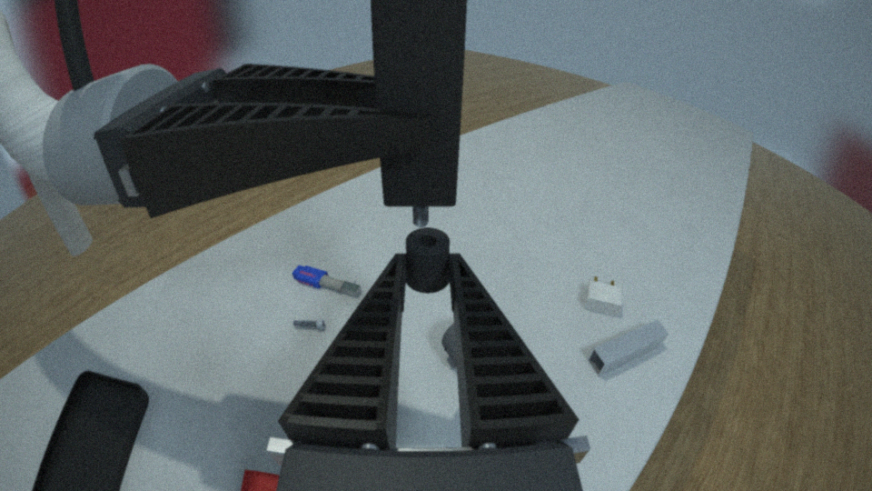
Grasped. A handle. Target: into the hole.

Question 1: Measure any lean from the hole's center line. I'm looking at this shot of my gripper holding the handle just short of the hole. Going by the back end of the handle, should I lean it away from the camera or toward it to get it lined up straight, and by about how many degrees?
Away from the camera, 7°
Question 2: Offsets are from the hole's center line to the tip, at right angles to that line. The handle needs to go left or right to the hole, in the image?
Right
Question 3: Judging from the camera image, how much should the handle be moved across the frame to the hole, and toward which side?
3 mm toward the right
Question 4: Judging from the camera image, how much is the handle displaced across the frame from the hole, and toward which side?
3 mm toward the left
